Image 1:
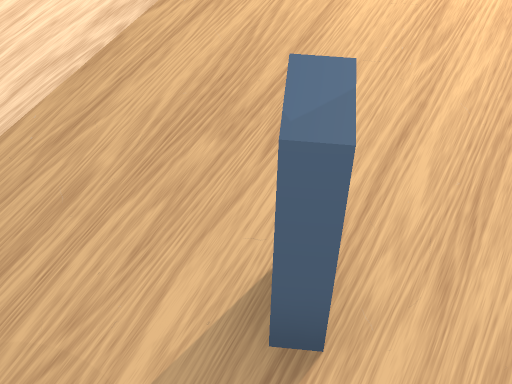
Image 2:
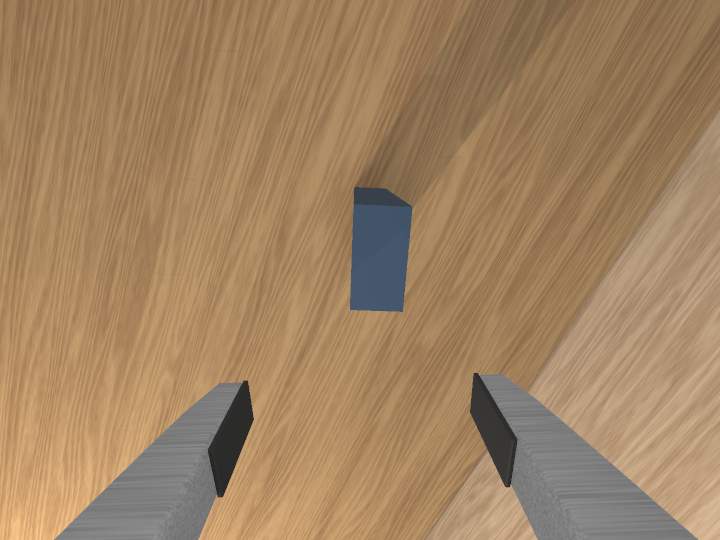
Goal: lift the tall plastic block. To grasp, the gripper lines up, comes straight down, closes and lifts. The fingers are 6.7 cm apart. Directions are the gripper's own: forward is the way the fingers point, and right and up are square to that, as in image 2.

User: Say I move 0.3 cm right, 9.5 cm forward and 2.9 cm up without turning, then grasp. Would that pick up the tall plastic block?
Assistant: Yes.
